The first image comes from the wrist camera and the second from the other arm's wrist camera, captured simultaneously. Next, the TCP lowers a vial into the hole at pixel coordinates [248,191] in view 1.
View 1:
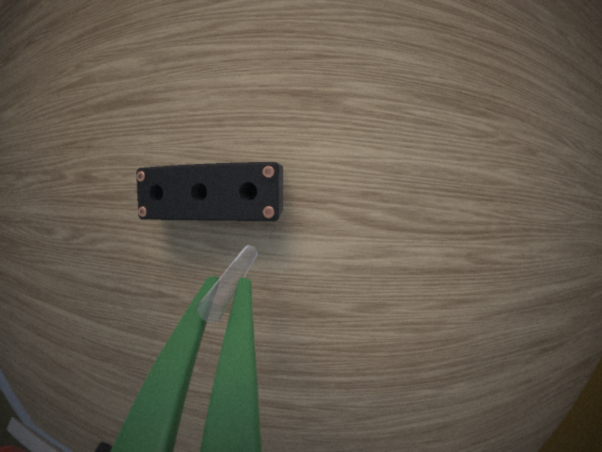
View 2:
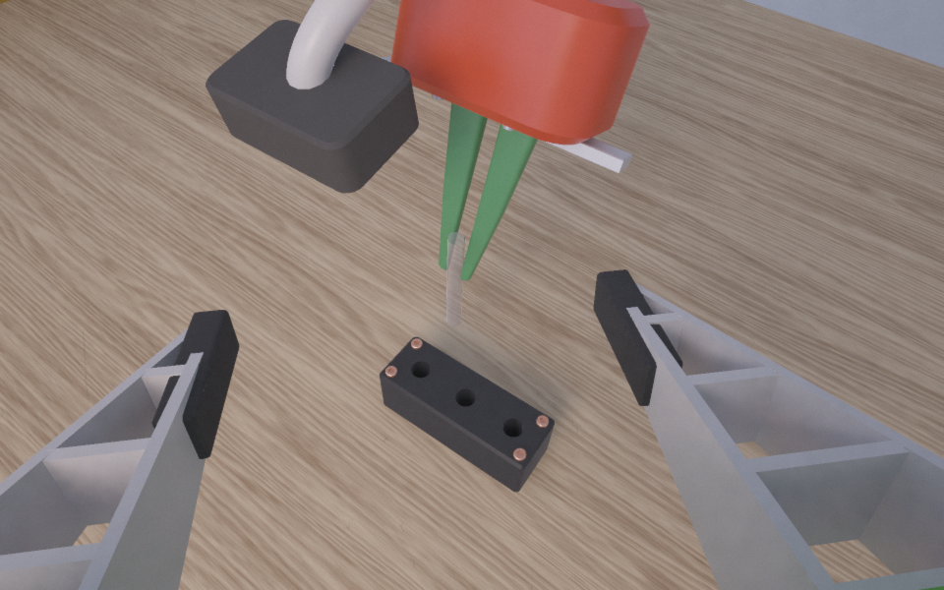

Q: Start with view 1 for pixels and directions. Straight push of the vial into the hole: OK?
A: No. Move the vial 1.5 mm to the left and 32.2 mm toward the top of the picture. Then guide it straight in.
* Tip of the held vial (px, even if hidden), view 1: (250, 252)
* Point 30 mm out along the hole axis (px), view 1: (233, 195)
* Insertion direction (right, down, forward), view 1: [0.00, -0.17, 0.99]
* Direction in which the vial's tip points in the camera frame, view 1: [0.01, -0.17, 0.99]
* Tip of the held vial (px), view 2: (453, 321)
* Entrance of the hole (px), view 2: (420, 369)
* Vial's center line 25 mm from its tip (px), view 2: (454, 292)
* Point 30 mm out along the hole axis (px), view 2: (419, 337)
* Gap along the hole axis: 6.4 mm
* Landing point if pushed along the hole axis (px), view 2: (453, 328)
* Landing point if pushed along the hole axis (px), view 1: (252, 248)
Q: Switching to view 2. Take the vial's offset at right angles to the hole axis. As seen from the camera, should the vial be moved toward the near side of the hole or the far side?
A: near
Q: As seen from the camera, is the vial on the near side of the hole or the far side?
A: far
